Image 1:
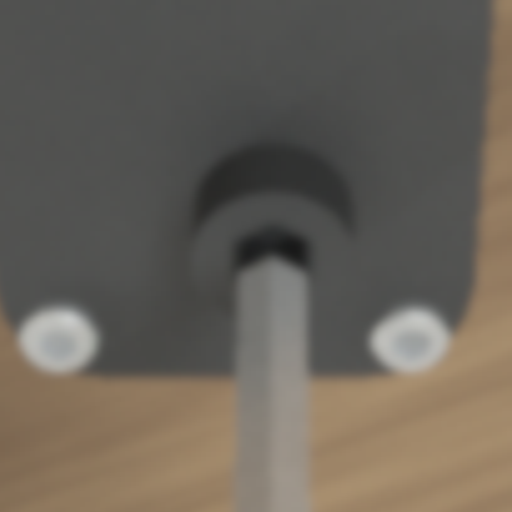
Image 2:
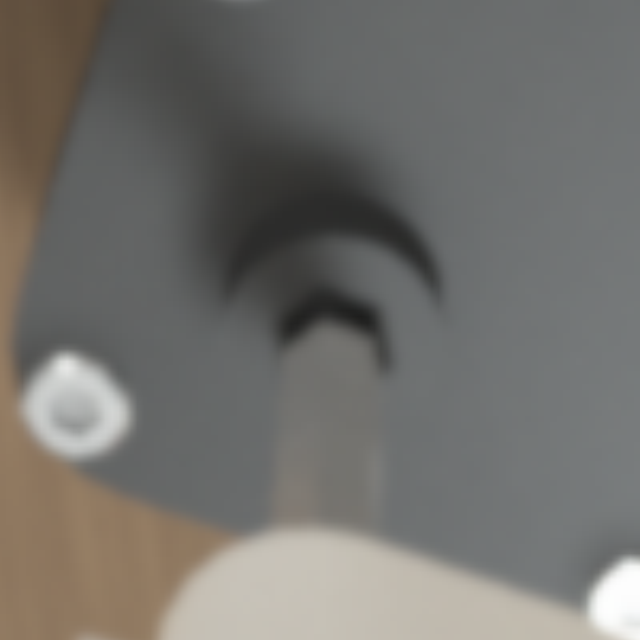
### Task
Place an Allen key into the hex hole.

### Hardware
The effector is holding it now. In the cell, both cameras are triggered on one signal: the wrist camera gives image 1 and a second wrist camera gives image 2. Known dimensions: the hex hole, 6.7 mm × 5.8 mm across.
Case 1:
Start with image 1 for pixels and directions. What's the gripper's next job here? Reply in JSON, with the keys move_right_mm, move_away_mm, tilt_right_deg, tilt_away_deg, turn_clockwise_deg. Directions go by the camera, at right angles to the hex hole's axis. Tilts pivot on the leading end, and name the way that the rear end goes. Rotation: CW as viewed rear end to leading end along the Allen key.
{"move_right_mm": 0.1, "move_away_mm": 0.0, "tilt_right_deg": 0, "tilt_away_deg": 0, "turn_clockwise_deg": 0}
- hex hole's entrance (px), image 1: (273, 261)
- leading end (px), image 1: (272, 286)
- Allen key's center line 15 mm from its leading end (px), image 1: (272, 406)
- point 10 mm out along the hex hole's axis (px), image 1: (273, 336)
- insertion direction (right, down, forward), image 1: [0.00, -0.58, 0.81]
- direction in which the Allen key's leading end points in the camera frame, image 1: [0.00, -0.58, 0.81]
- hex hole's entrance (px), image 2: (332, 345)
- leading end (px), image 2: (332, 367)
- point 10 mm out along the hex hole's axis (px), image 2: (330, 416)
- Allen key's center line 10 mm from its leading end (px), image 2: (330, 440)
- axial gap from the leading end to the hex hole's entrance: 3 mm
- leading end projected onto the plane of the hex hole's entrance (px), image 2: (333, 344)
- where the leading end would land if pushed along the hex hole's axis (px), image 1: (272, 261)
